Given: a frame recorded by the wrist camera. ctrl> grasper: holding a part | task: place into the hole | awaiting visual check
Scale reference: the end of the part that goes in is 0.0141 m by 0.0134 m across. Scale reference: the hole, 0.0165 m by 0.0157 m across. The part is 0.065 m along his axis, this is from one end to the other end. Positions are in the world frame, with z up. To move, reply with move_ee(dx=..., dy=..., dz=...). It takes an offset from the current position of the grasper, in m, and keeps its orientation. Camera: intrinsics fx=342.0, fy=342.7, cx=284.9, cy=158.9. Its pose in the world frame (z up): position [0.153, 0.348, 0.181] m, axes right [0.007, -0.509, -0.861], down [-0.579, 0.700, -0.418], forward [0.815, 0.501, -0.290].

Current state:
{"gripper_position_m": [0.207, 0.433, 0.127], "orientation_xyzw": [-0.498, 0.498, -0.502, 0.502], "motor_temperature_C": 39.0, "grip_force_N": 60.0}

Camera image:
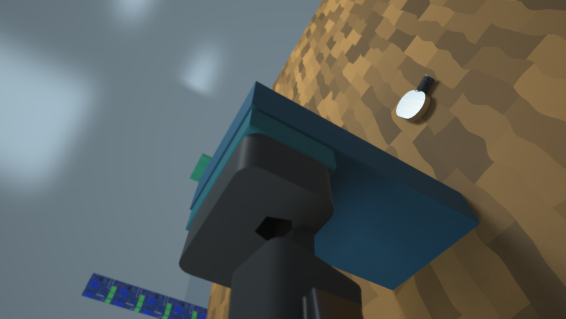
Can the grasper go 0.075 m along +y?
move_ee(dx=0.000, dy=0.075, dz=0.000)
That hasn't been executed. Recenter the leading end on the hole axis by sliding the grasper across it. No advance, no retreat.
move_ee(dx=0.000, dy=0.004, dz=0.008)
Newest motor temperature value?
39.0 C
